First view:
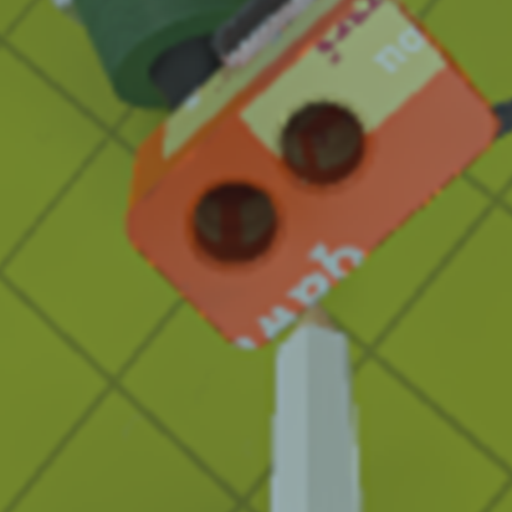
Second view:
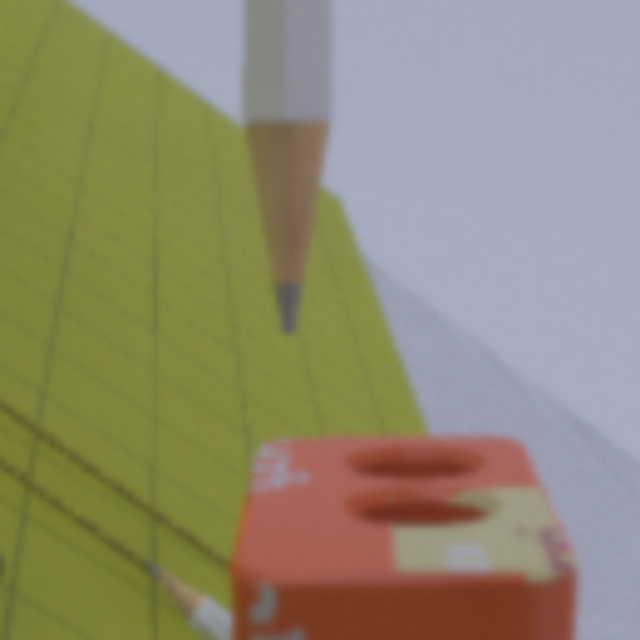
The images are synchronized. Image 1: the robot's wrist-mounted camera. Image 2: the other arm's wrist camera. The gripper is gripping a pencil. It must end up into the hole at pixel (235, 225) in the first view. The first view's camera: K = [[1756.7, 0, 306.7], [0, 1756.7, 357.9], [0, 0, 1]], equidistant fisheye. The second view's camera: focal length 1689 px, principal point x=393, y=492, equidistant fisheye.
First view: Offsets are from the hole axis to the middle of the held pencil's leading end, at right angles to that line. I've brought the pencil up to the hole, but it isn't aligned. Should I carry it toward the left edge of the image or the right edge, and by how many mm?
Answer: The left edge, 8.6 mm

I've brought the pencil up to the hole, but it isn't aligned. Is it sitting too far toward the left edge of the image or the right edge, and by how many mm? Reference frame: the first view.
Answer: The right edge, 8.6 mm

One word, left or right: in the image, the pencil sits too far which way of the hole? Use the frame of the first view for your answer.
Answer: right

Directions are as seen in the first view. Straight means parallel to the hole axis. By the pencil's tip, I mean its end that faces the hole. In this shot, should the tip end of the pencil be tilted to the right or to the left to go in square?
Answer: It should be tilted to the left.

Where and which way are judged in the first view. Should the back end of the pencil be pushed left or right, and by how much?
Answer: Right, 4°

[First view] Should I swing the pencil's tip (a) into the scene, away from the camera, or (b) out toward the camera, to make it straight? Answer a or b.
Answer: a

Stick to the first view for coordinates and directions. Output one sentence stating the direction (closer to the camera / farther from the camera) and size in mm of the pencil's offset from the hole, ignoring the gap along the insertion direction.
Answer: The pencil is 7.6 mm farther from the camera.

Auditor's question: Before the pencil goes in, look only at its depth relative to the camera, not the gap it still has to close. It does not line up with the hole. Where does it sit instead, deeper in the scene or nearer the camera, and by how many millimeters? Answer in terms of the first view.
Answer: Deeper in the scene, 7.6 mm
